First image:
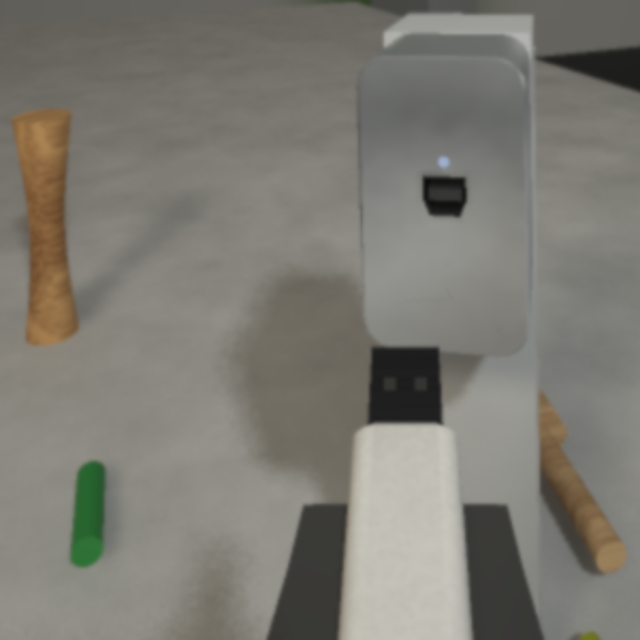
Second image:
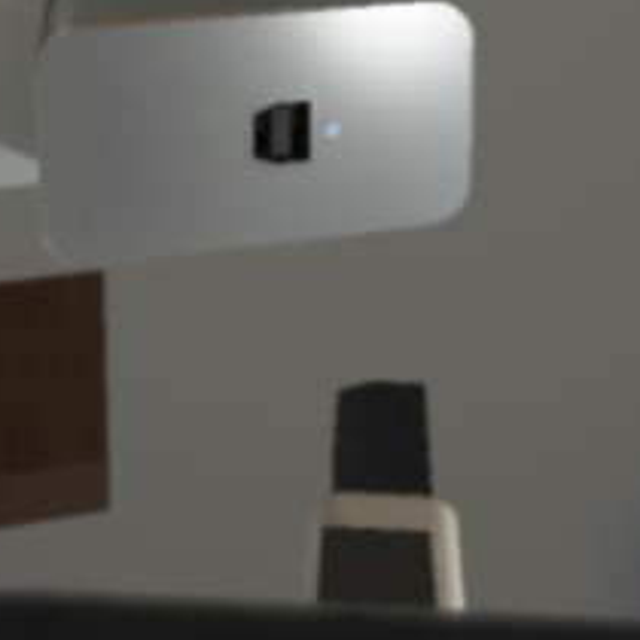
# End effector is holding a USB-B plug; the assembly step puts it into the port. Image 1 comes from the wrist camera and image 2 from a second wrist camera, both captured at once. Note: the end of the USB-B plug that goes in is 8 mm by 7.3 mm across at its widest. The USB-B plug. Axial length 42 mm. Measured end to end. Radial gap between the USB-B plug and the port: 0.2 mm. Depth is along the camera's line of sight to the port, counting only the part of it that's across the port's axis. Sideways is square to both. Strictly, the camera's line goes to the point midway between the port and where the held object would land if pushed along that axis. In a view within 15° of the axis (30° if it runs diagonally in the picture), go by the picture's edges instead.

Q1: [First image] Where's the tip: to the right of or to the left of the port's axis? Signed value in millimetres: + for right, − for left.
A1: 2.7
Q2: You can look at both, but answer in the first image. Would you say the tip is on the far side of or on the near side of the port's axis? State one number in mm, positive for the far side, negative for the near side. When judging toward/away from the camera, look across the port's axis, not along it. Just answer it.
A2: 0.1
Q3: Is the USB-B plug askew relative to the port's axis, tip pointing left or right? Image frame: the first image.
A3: Left
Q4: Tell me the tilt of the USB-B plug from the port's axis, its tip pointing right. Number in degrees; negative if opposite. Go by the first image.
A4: -14
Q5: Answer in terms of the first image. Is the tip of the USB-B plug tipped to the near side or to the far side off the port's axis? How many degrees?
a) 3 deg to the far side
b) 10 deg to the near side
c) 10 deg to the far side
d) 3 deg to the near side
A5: b
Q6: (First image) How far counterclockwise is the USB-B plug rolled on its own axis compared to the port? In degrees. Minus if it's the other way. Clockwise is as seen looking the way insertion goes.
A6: -3
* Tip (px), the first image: [405, 369]
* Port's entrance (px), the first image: [444, 196]
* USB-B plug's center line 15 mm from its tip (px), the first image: [405, 487]
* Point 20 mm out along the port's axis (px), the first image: [428, 240]
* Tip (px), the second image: [378, 416]
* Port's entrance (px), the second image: [282, 133]
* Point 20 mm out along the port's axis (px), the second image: [310, 201]
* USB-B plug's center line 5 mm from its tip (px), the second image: [378, 467]
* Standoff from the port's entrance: 54.6 mm
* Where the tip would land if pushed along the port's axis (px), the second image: [275, 152]
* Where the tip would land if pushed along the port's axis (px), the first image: [457, 201]
